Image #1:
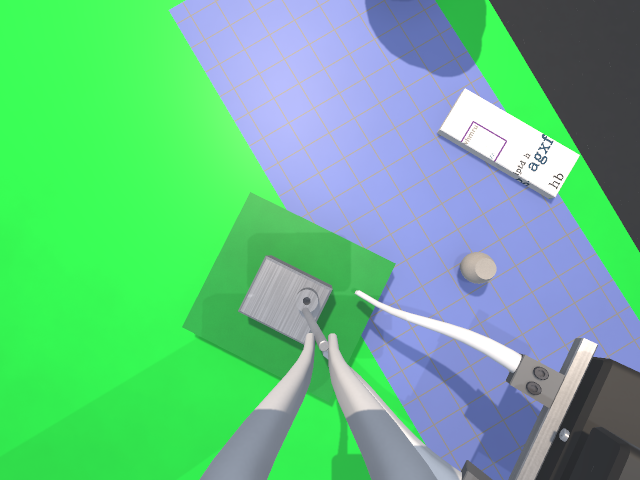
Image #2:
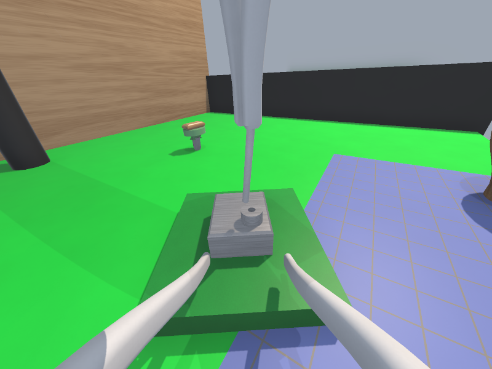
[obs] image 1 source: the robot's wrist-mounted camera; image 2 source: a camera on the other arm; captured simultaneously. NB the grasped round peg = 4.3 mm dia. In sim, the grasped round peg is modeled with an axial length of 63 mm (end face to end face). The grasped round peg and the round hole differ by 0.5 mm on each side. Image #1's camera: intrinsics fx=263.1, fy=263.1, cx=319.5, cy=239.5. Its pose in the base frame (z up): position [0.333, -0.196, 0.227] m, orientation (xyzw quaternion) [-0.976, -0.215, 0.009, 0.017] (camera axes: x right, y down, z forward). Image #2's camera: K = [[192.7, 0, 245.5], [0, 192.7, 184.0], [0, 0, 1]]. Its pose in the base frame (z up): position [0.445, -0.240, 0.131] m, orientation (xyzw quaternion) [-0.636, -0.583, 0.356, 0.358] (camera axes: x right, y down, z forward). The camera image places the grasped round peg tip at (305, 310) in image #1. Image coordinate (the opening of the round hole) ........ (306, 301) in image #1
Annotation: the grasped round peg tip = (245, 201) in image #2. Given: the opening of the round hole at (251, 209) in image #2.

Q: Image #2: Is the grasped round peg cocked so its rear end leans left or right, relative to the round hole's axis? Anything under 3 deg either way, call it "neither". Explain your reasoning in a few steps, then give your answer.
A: Leading end at (245, 201)
30 mm back along its center line: (248, 162)
If it were straight, that would be at (243, 159)
The difference has a component of 4.6 px right
At about 1.73 px/mm, that's 4.6 / 1.73 = 2.7 mm
Its rear end leans asin(2.7 / 30) = 5° that way, so its leading end points left
So: right
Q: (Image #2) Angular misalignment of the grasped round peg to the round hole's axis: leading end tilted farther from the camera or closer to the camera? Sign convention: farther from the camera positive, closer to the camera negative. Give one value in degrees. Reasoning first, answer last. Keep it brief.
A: If it were straight, the grasped round peg would be seen about 56° from end-on
It's seen about 47° from end-on
Its rear end leans 56 - 47 = 9° closer to the camera, so its leading end points farther from the camera
So: 9
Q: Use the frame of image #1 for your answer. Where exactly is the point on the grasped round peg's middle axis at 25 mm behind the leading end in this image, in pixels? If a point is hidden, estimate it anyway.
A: (310, 320)
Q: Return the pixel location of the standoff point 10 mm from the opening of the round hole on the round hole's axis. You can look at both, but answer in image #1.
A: (305, 304)
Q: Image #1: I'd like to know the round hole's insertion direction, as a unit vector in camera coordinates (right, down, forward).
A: [0.01, 0.04, 1.00]
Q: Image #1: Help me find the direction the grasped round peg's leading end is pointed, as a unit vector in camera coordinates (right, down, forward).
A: [-0.17, 0.04, 0.98]
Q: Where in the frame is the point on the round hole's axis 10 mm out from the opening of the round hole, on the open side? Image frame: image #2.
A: (251, 197)
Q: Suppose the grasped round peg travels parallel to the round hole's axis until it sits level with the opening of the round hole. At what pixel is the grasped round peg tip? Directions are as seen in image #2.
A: (245, 211)
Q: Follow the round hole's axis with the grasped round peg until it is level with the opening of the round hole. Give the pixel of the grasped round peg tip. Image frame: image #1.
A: (306, 307)
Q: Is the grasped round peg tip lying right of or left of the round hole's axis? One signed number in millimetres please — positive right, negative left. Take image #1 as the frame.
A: -0.3
